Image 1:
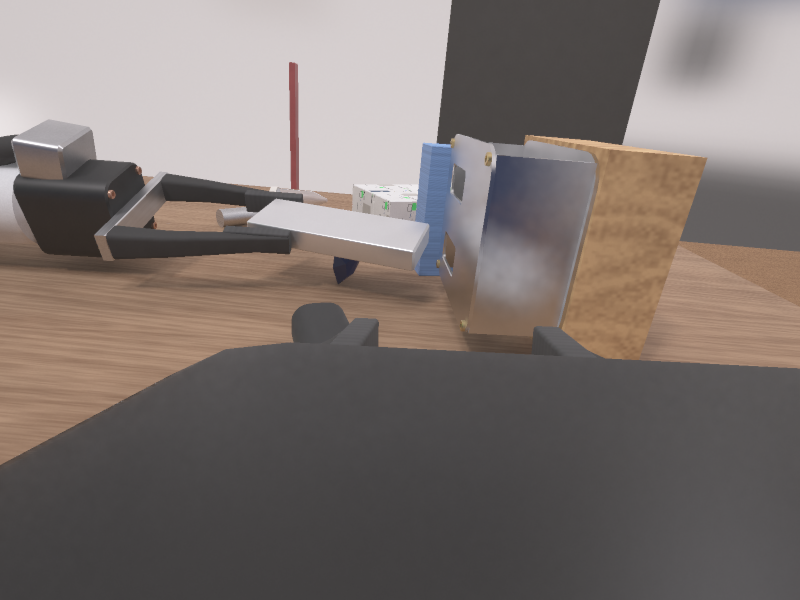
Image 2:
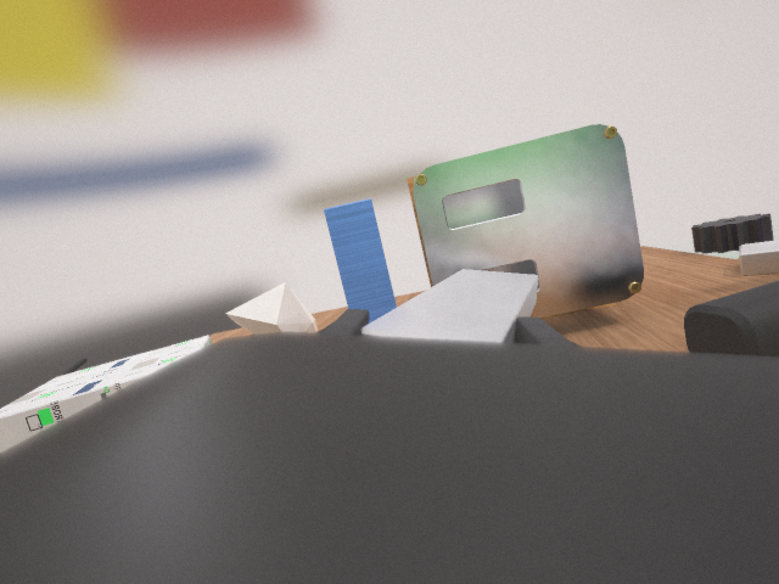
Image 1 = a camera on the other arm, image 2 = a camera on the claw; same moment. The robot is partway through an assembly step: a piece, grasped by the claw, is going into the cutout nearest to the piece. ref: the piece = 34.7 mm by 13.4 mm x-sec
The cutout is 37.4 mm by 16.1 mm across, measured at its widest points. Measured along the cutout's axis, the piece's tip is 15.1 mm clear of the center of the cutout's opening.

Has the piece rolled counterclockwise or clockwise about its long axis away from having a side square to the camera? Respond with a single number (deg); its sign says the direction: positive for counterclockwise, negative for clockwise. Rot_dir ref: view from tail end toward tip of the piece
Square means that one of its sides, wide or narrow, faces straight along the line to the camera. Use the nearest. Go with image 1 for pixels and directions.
-31

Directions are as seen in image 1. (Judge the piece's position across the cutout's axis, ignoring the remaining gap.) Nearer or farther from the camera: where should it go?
nearer

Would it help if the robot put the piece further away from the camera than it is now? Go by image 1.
No

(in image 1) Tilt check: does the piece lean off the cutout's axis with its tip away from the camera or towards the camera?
towards

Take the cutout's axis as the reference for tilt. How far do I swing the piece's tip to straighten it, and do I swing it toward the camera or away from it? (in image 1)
18°, away from the camera

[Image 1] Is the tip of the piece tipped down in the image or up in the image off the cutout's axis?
down

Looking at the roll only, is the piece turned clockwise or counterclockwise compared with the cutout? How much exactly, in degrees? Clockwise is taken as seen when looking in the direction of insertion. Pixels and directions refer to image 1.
15 deg clockwise

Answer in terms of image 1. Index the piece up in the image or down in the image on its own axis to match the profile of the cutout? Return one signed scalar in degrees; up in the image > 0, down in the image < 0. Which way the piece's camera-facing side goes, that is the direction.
15
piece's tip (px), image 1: [422, 246]
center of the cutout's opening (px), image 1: [448, 252]
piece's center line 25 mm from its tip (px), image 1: [381, 239]
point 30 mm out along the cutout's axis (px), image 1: [396, 249]
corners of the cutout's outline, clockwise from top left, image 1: [445, 230], [455, 248], [451, 277], [442, 256]
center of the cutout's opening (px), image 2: [499, 283]
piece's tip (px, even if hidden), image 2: [497, 285]
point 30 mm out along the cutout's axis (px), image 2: [511, 292]
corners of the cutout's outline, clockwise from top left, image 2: [458, 275], [534, 259], [540, 291], [465, 306]
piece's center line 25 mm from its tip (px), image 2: [487, 296]
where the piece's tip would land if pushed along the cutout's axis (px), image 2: [492, 281]
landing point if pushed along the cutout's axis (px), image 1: [447, 248]

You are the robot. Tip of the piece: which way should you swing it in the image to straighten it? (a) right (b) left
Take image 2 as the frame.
b

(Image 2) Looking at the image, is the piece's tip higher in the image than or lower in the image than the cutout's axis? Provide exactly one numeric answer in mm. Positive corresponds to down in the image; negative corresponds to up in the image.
-1
